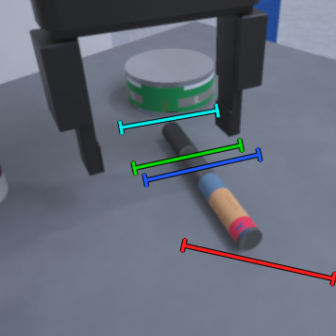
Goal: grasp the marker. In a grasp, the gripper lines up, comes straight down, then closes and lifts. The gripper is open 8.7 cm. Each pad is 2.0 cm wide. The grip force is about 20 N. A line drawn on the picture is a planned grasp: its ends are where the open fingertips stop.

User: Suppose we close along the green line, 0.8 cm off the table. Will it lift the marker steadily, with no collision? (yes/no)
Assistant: yes
